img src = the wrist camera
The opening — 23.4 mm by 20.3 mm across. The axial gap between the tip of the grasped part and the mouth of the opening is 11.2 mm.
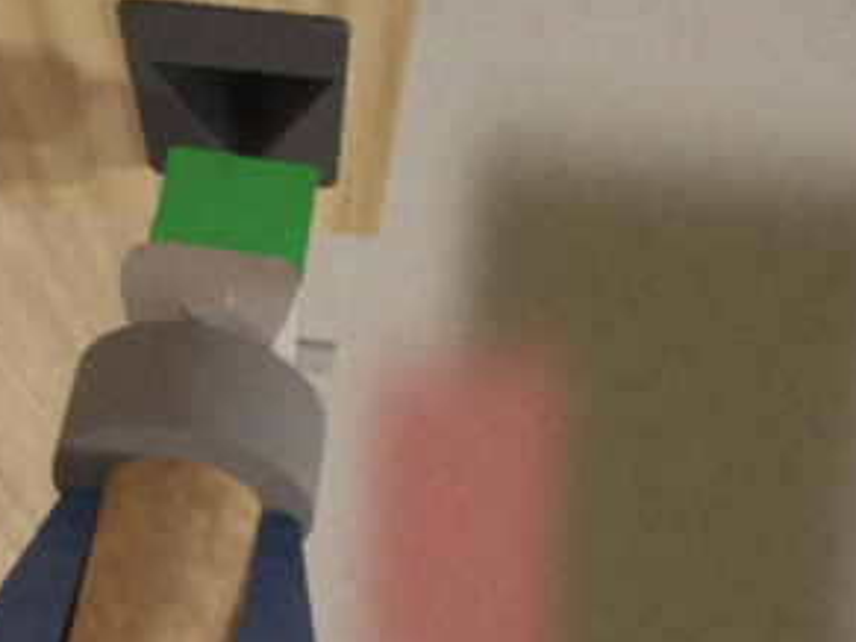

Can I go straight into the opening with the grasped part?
Not yet. Swing the grasped part's tail end 5.0° right and 5.9° away from the camera, pivoting on its tip. Move the grasped part 1.8 mm left. Then guide it straight in.
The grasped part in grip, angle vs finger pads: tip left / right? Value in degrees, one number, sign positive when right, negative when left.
0.0
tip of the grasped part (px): [247, 186]
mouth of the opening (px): [240, 109]
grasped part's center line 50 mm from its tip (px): [180, 532]
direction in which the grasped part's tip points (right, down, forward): [0.10, -0.91, 0.40]
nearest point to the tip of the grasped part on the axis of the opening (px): [233, 180]
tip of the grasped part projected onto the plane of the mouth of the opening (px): [253, 115]
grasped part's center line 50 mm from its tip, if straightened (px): [217, 550]
